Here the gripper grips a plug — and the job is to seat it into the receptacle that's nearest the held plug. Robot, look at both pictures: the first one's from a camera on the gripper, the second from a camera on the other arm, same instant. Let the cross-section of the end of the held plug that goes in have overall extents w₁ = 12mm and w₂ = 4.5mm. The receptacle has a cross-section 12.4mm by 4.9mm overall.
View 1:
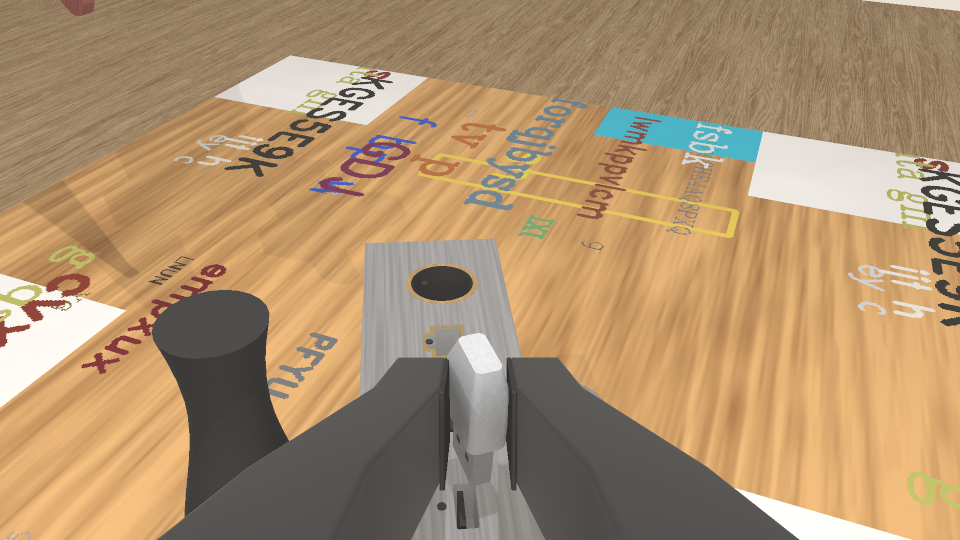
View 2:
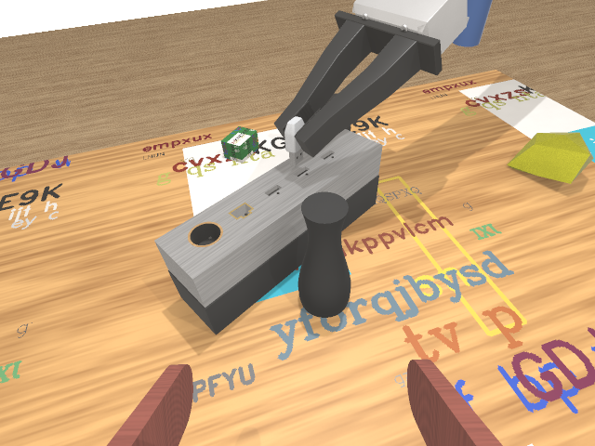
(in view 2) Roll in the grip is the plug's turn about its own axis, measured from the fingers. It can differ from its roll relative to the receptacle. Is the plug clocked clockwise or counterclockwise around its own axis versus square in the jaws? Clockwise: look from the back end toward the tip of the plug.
Counterclockwise

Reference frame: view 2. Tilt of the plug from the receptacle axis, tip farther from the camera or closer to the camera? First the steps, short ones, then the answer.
Tip at [296, 162]
30 mm back along its center line: [294, 122]
If it were straight, that would be at [294, 124]
The difference has a component of 1.4 px farther from the camera
At about 0.77 px/mm, that's 1.4 / 0.77 = 1.8 mm
Its back end leans asin(1.8 / 30) = 3° that way, so its tip points closer to the camera
Answer: Closer

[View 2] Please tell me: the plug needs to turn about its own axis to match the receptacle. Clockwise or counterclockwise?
Clockwise

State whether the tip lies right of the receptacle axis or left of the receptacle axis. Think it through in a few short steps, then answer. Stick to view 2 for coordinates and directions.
Tip at [296, 162], receptacle at [301, 171]
Gap along the axis ≈ 9.6 mm
Pushed straight in, it lands at [297, 172]
Its miss has a component of 4.4 px left
Scale that way ≈ 1.36 px/mm
Offset = 4.4 / 1.36 = 3.2 mm
Answer: Left

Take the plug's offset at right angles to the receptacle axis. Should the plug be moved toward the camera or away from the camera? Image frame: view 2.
away from the camera

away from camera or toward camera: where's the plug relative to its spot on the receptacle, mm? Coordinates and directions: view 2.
toward camera, 1.2 mm

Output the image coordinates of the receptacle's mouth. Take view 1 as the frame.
[465, 505]

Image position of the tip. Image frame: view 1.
[471, 463]

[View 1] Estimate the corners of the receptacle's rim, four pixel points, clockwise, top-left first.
[452, 484], [474, 482], [479, 527], [456, 529]

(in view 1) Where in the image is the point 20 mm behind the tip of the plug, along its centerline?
[476, 396]

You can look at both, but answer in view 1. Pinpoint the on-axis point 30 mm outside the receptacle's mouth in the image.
[467, 403]

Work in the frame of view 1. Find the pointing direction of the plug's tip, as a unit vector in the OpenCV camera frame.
[-0.06, 0.80, 0.59]

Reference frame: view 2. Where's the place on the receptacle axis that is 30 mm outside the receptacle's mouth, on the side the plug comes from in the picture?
[299, 135]

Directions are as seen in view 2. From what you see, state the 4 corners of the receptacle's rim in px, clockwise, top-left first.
[293, 174], [305, 166], [309, 169], [298, 176]

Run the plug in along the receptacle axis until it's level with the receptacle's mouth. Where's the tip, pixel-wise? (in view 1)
[470, 493]
